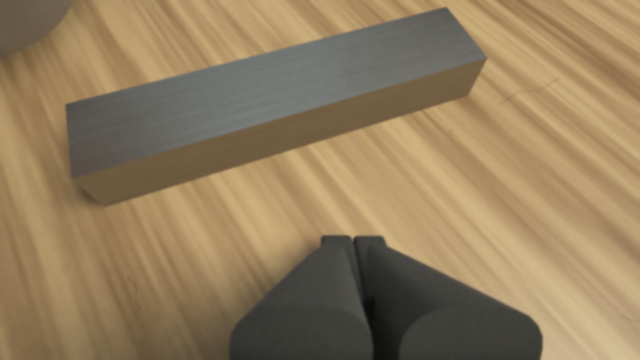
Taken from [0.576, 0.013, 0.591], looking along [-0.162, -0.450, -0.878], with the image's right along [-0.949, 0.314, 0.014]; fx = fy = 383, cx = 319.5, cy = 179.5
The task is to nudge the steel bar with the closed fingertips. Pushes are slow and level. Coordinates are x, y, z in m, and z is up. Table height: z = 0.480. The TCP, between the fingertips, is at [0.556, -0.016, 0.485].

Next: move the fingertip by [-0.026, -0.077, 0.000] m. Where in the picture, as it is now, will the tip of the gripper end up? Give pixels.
[343, 49]

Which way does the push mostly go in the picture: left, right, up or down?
up

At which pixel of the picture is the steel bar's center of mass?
[288, 99]

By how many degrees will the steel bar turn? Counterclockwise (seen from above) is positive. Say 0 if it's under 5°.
32
